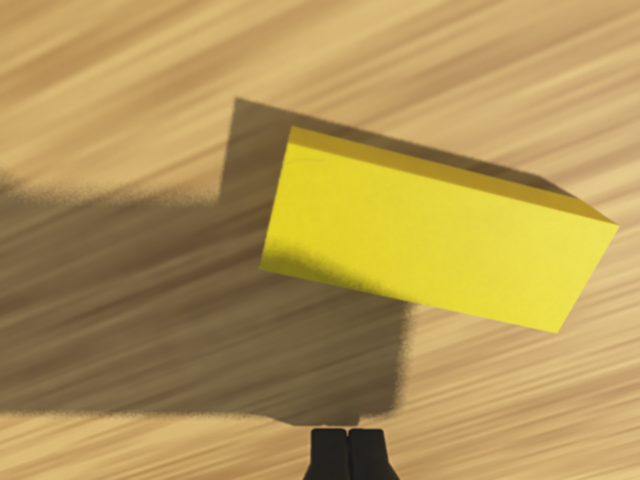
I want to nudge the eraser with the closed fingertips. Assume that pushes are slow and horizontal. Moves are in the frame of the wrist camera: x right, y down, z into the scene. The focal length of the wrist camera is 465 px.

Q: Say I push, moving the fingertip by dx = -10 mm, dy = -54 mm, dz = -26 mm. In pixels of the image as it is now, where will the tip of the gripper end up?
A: (302, 207)

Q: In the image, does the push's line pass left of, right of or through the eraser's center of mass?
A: Left of it

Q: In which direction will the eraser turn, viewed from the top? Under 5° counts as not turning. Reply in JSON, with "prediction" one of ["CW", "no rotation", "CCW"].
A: {"prediction": "CW"}
